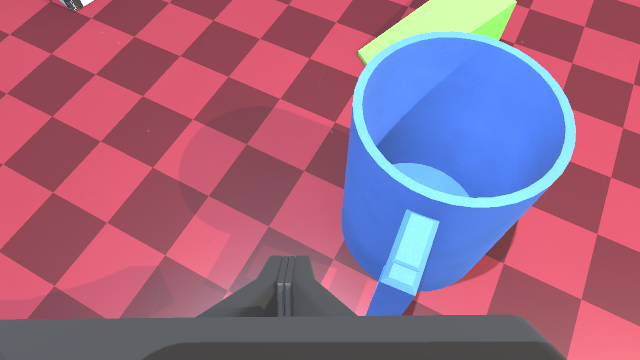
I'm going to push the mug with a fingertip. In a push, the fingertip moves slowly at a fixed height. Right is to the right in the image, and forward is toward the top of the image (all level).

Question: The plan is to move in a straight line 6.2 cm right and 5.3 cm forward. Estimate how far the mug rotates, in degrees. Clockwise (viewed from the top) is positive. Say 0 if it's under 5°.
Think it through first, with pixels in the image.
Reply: The push goes from (289, 281) to (451, 149).
In the image, it goes mostly right.
The center of mass is at (424, 195). Projected to the push's height, it's at (443, 152).
The push's line passes through the center of mass.
Pushing right, through the center of mass, slides it with almost no turn.
Answer: 0
